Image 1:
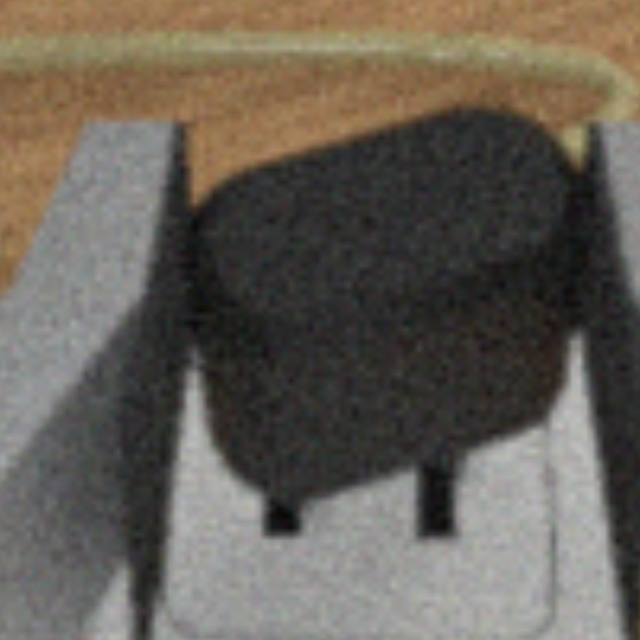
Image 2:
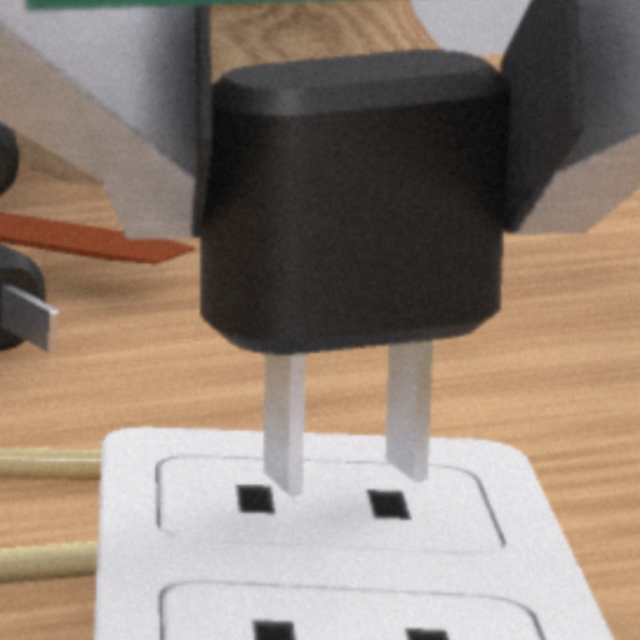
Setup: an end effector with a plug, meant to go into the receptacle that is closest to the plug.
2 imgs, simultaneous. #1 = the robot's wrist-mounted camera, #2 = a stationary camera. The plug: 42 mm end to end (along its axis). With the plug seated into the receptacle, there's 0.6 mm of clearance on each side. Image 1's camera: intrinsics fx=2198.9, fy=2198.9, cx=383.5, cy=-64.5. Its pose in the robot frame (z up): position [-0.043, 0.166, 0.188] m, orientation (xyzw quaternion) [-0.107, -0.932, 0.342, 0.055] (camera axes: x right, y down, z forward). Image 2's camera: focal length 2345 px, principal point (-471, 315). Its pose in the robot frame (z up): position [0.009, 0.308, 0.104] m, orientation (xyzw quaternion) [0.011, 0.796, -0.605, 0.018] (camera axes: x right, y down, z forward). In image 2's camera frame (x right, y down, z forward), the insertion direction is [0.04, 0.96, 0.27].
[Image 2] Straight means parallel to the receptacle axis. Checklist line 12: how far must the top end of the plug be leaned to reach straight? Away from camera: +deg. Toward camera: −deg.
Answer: 2.2°
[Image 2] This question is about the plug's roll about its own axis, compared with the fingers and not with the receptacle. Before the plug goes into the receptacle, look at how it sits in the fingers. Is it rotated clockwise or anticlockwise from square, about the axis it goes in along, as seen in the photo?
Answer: It's rotated anticlockwise from square.
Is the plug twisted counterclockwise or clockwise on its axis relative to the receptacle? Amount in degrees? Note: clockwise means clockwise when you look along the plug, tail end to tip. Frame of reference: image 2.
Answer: 19.1° counterclockwise
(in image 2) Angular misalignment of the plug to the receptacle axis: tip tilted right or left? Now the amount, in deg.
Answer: 1.5° right
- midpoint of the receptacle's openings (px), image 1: (360, 492)
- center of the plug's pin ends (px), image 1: (386, 477)
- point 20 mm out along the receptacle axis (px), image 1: (366, 372)
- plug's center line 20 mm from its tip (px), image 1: (386, 363)
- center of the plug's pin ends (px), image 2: (344, 479)
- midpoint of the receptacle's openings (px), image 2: (321, 501)
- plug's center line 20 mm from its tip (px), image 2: (349, 287)
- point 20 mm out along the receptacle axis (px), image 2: (331, 309)
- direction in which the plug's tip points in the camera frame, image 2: [0.08, 0.95, 0.29]
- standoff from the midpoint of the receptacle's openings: 2.4 mm
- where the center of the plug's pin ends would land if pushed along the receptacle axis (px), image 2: (343, 501)
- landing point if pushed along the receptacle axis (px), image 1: (385, 491)
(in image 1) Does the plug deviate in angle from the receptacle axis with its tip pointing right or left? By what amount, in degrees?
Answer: 1.6° right
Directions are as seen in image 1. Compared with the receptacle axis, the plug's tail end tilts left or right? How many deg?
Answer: 1.6° left
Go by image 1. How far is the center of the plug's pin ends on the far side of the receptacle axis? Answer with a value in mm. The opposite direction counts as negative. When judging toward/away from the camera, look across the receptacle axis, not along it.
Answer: 0.3
